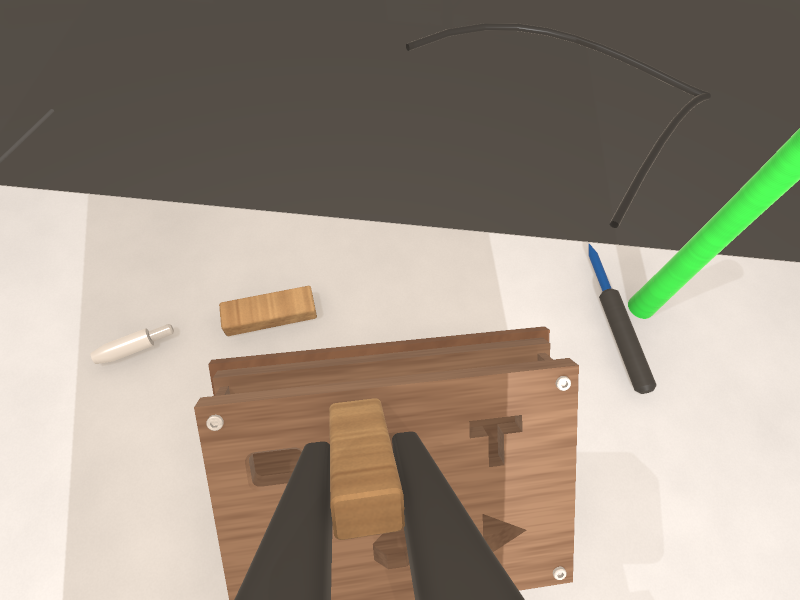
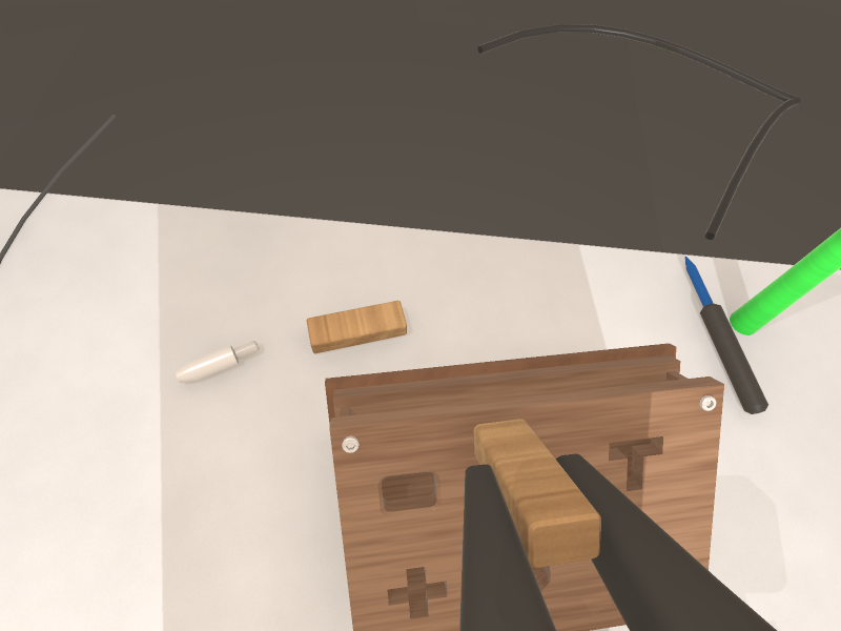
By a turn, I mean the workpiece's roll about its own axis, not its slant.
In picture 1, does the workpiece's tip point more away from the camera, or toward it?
away
